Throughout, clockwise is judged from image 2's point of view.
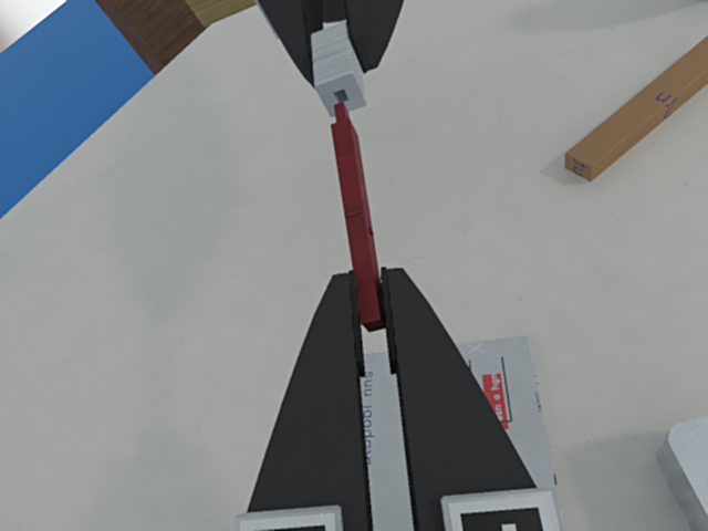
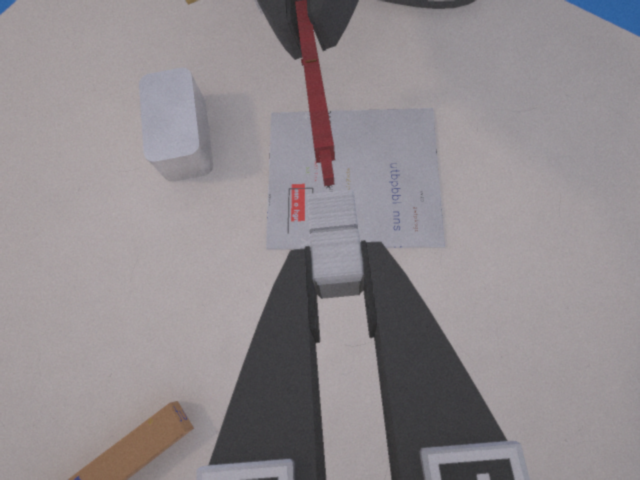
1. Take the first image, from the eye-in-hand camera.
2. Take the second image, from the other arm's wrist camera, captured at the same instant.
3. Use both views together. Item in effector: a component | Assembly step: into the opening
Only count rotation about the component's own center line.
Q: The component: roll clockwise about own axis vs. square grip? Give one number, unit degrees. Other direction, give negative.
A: 15
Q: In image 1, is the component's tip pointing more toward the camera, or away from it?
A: away
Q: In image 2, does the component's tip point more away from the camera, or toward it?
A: toward
